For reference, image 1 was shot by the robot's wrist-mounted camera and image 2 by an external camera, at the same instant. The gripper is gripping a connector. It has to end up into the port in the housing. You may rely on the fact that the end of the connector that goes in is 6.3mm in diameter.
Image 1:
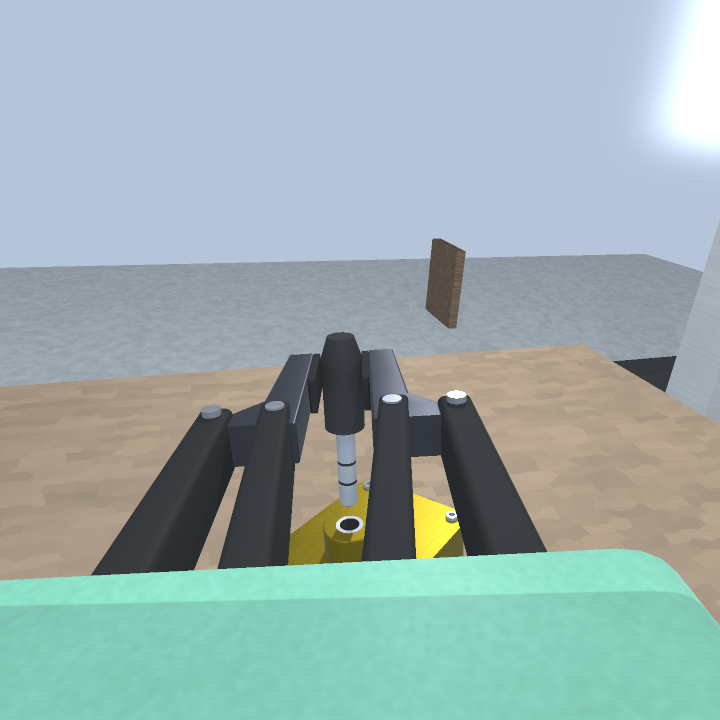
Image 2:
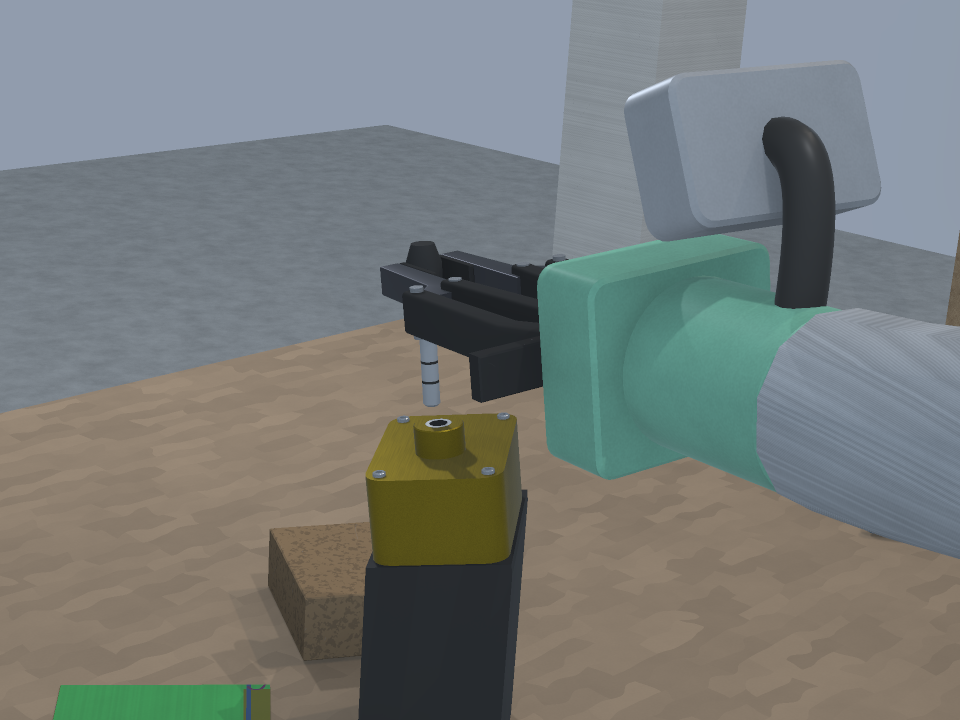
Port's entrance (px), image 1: x=349, y=524
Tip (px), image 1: x=348, y=503
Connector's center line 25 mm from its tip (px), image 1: x=345, y=439
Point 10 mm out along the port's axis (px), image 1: x=347, y=499
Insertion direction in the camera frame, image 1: [0.06, 0.94, 0.33]
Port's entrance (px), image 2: x=438, y=423
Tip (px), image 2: x=431, y=405
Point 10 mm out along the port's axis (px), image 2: x=436, y=397
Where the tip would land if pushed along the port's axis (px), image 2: x=433, y=420
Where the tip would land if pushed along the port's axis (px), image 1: x=350, y=517

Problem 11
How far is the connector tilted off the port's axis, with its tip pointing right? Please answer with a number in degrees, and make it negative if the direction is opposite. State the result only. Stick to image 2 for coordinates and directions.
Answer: -1

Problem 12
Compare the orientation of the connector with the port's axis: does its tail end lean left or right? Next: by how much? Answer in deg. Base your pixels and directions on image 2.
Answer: 1 degree right

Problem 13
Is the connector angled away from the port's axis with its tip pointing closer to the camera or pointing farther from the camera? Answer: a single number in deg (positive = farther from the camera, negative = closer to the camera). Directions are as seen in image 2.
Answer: -1

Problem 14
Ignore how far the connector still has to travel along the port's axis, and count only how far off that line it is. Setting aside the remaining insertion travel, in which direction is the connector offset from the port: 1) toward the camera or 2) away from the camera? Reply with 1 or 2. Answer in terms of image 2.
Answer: 2

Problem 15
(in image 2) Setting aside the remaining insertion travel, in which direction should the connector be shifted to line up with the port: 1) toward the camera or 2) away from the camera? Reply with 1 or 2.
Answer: 1

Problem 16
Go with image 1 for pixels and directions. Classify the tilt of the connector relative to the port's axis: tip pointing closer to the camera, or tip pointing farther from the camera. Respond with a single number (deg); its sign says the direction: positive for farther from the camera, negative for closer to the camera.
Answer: 0

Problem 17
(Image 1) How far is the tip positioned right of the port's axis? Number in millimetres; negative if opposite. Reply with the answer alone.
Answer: 0.4
